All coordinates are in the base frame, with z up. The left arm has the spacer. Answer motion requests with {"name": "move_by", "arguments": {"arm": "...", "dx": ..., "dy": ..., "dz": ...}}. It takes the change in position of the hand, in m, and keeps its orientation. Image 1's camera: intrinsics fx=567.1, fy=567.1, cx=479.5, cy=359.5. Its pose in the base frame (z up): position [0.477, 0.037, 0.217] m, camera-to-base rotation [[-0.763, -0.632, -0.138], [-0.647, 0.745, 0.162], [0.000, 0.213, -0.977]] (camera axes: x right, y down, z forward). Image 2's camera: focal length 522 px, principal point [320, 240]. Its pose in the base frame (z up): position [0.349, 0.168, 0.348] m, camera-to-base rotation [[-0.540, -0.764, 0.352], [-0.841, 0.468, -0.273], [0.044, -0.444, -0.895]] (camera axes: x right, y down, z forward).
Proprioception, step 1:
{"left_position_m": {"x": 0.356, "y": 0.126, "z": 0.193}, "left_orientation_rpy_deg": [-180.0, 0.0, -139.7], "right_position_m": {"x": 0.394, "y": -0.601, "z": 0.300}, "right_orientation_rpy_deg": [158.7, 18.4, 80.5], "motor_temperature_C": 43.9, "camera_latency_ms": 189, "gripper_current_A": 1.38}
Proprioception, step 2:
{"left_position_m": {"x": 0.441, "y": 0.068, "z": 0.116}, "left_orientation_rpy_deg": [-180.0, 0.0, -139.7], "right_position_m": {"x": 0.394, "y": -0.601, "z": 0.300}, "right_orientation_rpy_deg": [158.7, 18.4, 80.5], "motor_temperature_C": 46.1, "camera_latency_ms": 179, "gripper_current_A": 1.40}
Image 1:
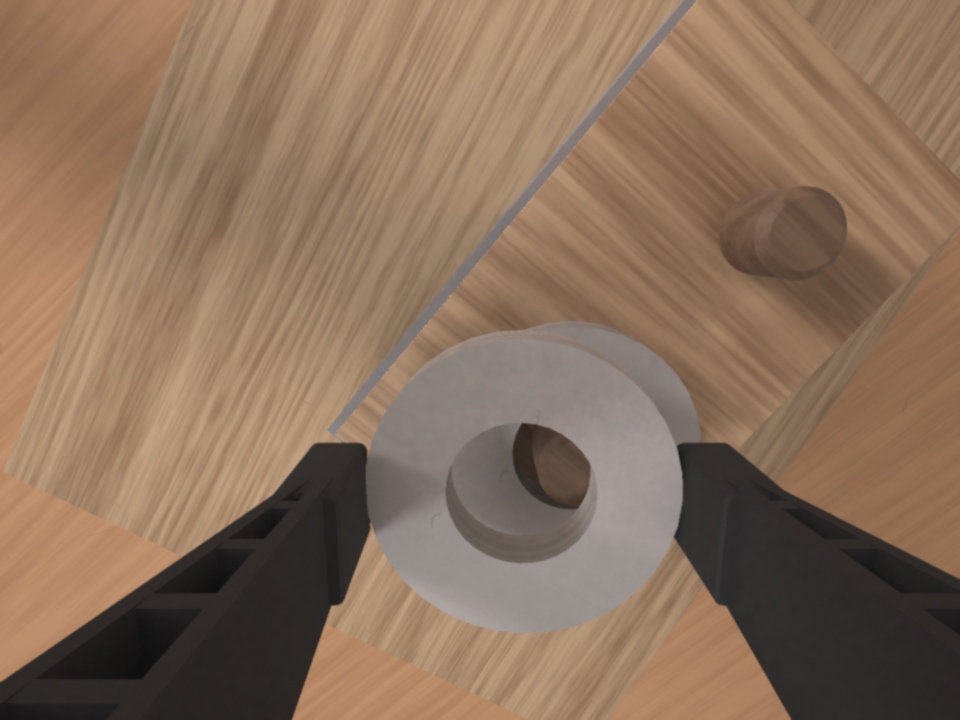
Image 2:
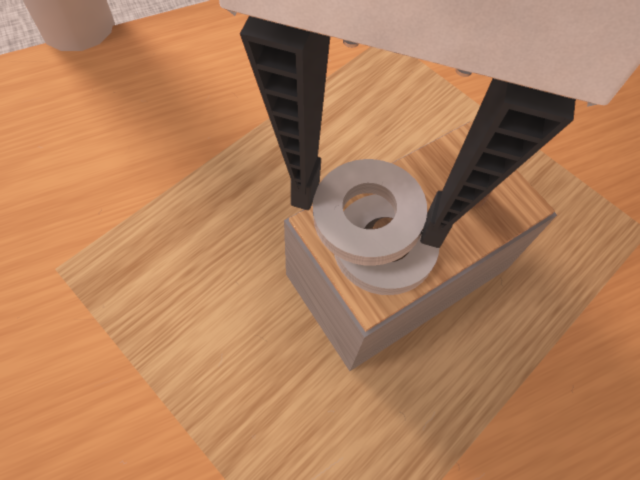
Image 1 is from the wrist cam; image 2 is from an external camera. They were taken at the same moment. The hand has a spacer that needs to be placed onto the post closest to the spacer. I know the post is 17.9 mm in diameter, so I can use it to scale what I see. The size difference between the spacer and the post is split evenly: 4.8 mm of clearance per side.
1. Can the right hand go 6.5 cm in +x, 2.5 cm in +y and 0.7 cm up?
{"name": "move_by", "arguments": {"arm": "right", "dx": 0.065, "dy": 0.025, "dz": 0.007}}
